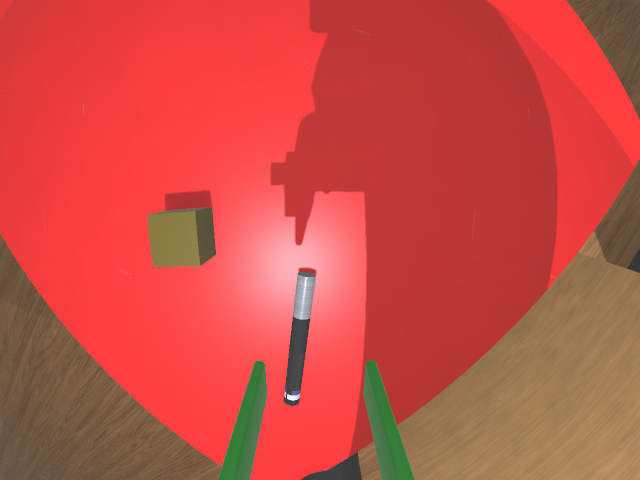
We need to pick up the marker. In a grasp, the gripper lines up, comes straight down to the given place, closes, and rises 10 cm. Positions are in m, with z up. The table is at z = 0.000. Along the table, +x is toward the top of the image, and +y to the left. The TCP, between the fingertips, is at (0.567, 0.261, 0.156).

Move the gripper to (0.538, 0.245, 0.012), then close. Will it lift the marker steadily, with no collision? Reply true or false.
false

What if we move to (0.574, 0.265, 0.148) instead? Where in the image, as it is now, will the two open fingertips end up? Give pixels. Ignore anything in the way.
(259, 357) and (354, 357)

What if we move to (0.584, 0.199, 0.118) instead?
(386, 313) and (460, 309)
